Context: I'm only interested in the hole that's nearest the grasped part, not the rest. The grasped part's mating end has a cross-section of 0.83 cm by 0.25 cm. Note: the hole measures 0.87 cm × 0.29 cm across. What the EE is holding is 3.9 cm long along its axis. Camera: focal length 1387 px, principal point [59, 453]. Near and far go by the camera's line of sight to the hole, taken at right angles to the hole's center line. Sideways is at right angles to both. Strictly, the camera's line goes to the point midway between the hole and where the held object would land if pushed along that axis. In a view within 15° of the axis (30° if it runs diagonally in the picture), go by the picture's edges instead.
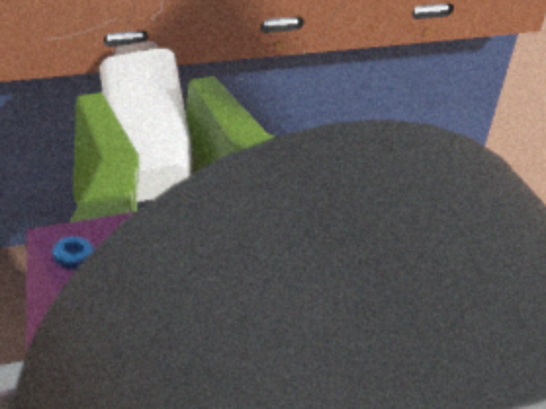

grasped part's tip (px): [134, 48]
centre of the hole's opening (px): [125, 38]
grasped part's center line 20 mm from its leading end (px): [145, 114]
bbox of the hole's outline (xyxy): [103, 30, 148, 47]
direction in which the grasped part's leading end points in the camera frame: [-0.06, -0.76, 0.64]
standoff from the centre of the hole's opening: 2.6 mm
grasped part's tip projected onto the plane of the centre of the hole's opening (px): [131, 41]
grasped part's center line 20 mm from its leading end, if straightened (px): [162, 109]
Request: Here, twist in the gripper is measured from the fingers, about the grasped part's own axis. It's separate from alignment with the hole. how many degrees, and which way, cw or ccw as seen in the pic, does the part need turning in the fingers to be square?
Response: 12° cw
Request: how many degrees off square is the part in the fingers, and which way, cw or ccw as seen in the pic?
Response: 12° ccw
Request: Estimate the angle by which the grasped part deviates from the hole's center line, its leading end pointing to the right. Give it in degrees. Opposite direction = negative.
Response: 9
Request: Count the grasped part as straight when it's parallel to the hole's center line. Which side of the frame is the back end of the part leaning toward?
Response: Left
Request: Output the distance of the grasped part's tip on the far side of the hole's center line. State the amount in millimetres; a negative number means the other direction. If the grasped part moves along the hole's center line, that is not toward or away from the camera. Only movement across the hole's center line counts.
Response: 1.0
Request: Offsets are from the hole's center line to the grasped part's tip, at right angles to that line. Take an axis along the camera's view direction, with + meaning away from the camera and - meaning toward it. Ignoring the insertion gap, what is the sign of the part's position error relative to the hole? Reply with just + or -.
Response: +
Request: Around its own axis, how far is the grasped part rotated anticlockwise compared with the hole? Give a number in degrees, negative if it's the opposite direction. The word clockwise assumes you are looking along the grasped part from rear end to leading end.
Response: 11
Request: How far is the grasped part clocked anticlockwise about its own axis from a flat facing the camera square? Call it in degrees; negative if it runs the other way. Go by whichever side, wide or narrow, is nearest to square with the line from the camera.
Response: -1
